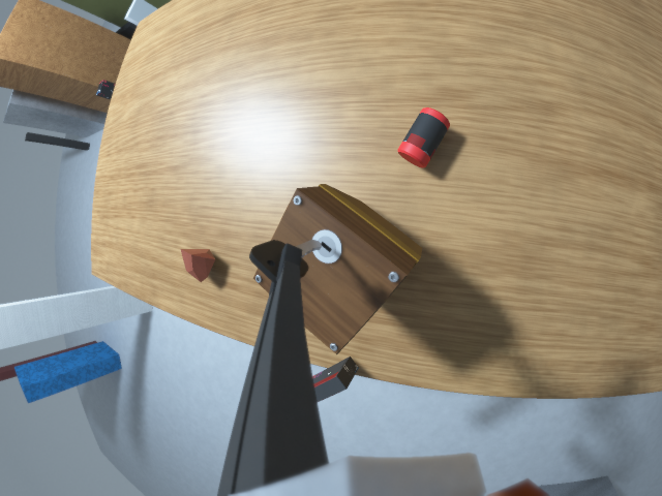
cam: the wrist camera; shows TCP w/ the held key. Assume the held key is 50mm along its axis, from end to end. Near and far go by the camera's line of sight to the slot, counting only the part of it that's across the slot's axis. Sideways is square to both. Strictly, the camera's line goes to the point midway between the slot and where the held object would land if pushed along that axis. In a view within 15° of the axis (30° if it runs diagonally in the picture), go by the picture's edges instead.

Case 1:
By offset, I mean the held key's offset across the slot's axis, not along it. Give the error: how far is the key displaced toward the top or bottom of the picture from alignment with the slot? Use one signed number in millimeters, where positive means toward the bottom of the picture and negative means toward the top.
-3.6 mm
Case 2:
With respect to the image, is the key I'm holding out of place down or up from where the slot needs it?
up
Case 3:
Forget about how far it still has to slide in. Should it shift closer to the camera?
No
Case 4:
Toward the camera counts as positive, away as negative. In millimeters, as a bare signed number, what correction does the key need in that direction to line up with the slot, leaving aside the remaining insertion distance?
-1.5
